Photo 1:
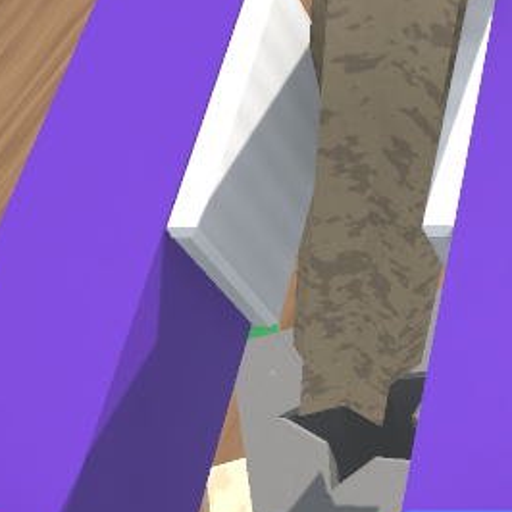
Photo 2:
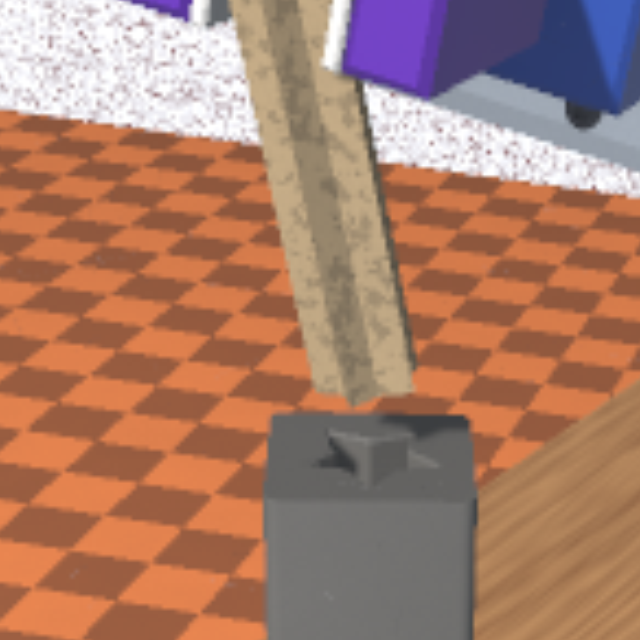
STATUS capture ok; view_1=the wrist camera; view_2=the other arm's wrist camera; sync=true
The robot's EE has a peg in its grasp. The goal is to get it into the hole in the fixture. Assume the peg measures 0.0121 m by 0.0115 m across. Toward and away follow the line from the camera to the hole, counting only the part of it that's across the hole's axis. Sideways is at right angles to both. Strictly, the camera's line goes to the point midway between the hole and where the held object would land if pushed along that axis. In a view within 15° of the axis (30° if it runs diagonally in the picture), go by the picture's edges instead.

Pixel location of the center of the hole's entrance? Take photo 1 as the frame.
(366,416)

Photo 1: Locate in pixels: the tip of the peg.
(353,372)

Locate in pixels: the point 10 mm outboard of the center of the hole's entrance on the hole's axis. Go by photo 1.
(353,373)

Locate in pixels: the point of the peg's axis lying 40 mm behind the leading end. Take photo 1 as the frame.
(387,112)

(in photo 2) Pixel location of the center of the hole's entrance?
(371,455)

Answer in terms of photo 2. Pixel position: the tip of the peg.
(371,386)

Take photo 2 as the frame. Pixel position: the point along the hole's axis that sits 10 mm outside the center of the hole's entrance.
(371,374)

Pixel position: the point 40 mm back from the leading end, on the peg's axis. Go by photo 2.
(298,30)

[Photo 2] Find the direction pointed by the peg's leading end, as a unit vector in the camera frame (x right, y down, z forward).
[0.10, 0.87, 0.49]

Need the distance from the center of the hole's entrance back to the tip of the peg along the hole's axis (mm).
8.9 mm

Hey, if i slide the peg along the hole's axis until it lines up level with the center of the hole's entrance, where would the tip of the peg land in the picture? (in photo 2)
(371,458)

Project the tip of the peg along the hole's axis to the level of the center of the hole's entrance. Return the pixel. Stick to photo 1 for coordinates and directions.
(365,409)

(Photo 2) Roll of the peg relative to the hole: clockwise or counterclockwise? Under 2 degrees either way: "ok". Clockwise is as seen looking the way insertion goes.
clockwise

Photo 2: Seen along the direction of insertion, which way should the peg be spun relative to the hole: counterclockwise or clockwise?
It should be spun counterclockwise.

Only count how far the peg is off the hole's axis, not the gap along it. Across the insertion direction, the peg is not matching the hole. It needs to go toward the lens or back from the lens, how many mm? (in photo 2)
Back from the lens, 0.7 mm.

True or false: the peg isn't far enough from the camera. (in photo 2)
True

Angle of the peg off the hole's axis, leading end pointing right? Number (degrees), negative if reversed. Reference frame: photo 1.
-11

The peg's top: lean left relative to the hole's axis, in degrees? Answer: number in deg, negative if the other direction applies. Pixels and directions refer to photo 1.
-11
